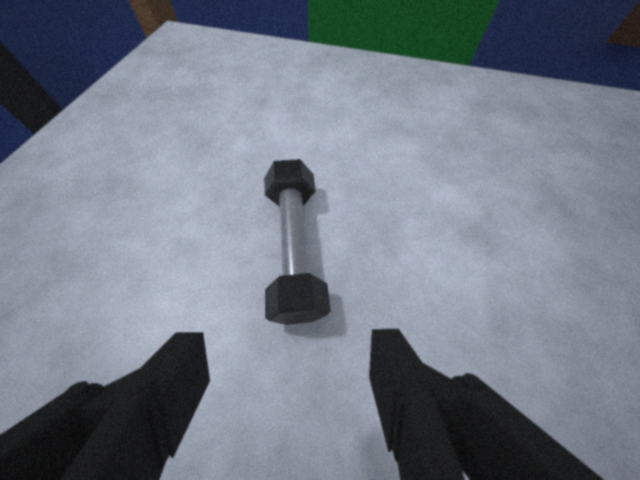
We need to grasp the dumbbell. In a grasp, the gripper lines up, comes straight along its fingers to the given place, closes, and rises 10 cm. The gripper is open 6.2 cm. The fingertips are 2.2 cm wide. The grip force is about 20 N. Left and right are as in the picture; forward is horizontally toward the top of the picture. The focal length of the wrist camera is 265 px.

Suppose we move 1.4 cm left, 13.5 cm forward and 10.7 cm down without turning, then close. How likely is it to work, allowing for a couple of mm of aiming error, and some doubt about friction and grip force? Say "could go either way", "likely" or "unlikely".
could go either way
